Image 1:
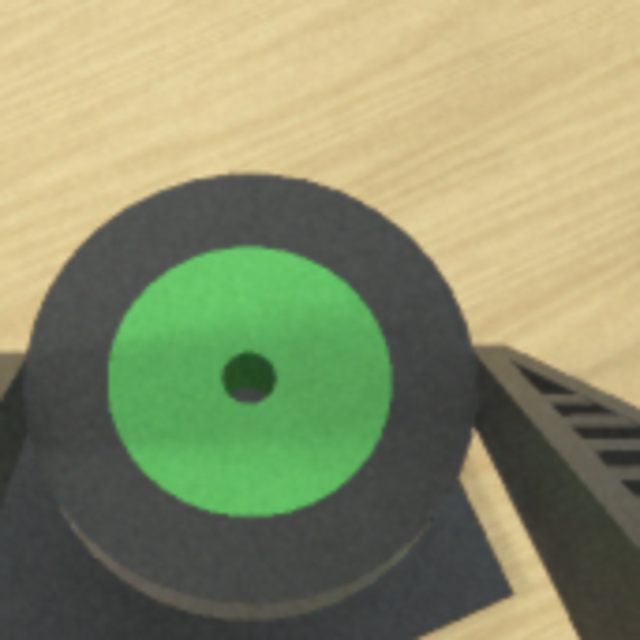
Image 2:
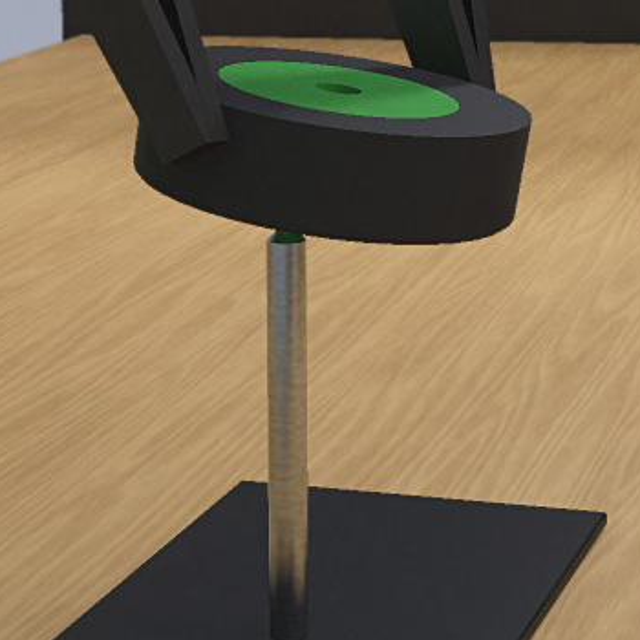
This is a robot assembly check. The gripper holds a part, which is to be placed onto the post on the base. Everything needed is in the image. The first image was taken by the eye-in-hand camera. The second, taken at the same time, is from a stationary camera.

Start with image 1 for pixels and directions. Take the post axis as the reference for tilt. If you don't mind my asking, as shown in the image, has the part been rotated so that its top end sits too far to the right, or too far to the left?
Its top end sits 3° too far to the left.

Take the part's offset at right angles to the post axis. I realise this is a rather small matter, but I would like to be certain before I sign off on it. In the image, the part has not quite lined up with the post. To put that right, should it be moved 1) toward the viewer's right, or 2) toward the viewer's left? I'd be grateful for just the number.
2

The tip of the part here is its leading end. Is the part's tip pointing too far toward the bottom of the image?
Yes

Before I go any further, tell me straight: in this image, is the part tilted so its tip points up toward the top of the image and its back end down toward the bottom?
No

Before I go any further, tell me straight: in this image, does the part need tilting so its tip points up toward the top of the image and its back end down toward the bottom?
Yes

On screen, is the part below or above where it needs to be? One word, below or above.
above
